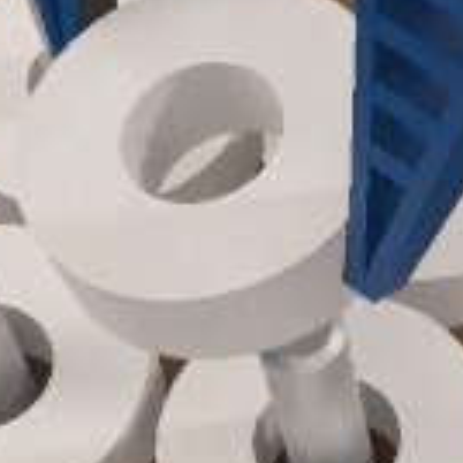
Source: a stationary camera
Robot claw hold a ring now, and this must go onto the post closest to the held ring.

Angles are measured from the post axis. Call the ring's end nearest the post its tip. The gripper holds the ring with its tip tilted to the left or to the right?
The tip is tilted to the right.

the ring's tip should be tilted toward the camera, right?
no

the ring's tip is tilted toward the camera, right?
yes

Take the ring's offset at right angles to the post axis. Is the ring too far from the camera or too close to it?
Too far from the camera, by 12.2 mm.

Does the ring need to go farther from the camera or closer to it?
Closer to the camera, by 12.2 mm.

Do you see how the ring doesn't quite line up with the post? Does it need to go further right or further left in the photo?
It needs to go further right.

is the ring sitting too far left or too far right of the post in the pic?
too far left

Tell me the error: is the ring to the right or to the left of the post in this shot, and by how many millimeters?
To the left, 2.8 millimeters
